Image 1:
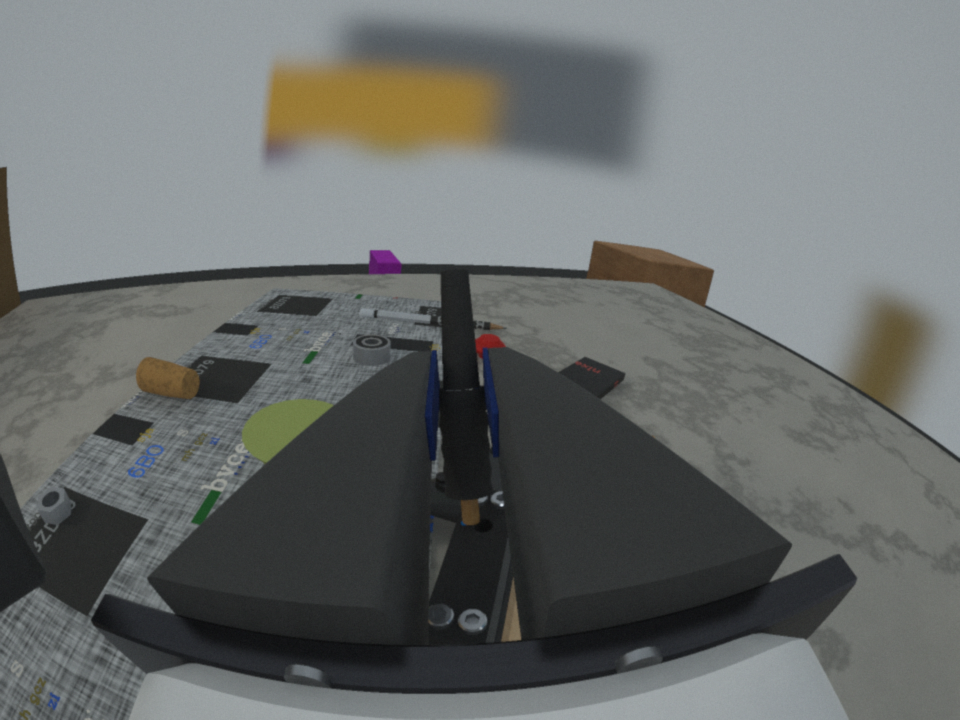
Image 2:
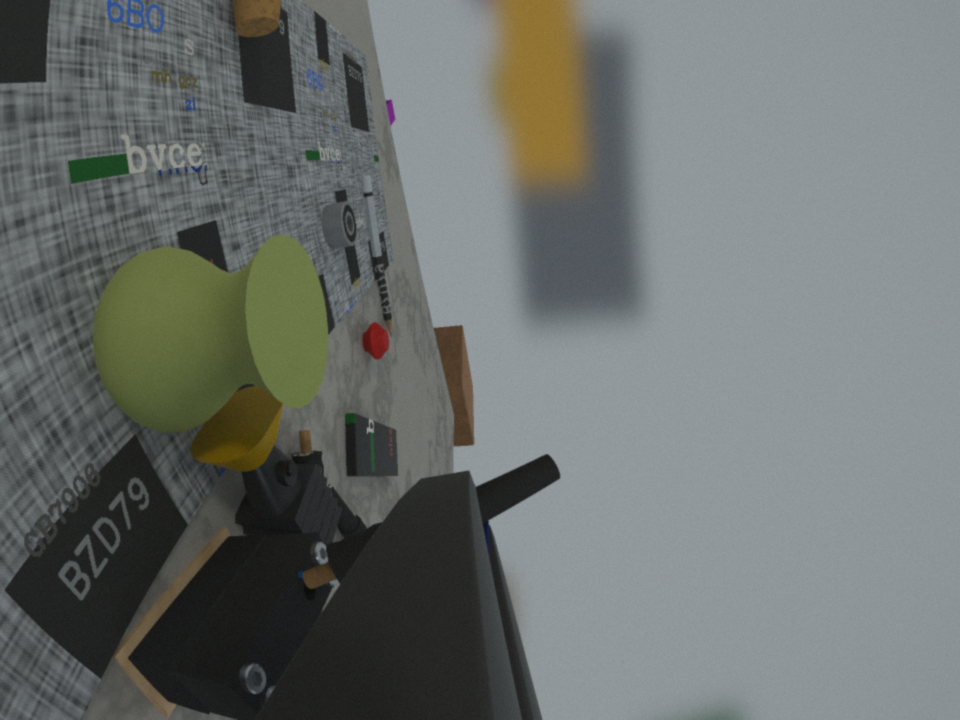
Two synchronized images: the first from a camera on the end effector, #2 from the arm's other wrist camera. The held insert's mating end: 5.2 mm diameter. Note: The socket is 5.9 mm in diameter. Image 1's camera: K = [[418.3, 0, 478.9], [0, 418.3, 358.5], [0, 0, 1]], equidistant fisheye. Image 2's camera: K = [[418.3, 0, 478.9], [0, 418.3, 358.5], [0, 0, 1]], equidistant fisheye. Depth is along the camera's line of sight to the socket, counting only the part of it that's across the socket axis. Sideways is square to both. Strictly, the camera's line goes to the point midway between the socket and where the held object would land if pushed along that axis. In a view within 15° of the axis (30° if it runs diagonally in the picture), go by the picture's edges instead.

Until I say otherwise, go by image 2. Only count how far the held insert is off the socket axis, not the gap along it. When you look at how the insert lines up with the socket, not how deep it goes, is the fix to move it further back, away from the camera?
Yes
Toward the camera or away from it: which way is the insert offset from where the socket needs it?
Toward
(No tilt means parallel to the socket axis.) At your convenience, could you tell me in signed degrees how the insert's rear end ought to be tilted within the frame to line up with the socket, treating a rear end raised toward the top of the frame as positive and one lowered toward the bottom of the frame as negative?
-18°
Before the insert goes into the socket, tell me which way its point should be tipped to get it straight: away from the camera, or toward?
Away
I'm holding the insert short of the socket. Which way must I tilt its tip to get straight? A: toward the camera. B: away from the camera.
B
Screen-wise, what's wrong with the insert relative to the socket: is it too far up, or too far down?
It's too far up on the screen.
